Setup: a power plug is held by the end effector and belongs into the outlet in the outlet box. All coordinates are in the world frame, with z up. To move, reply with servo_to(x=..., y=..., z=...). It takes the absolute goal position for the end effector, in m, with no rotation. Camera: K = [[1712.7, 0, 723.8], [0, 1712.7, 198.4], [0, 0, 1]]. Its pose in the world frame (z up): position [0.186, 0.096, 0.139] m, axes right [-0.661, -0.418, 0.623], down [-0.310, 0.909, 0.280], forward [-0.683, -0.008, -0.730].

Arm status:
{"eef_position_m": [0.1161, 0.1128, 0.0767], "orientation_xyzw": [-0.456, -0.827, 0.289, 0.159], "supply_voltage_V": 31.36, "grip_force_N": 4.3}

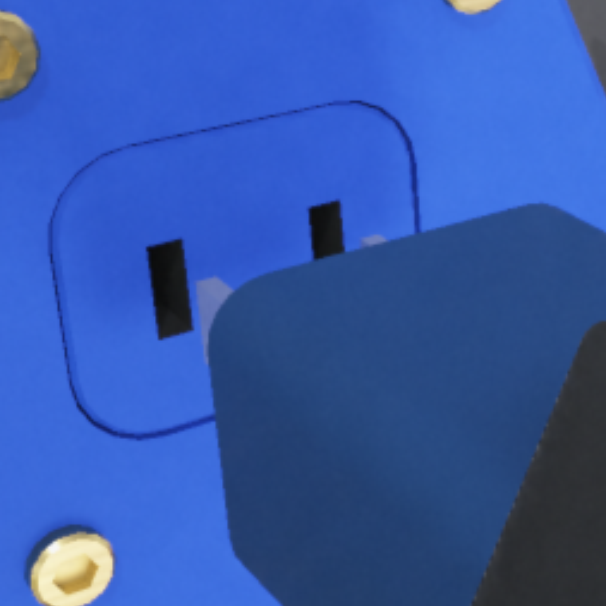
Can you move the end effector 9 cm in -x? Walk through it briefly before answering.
Now at [0.1161, 0.1128, 0.0767]
Move by [-0.0900, 0.0000, 0.0000]
x: 0.1161 - 0.0900 = 0.0261
y: 0.1128 + 0.0000 = 0.1128
z: 0.0767 + 0.0000 = 0.0767
Answer: servo_to(x=0.0261, y=0.1128, z=0.0767)
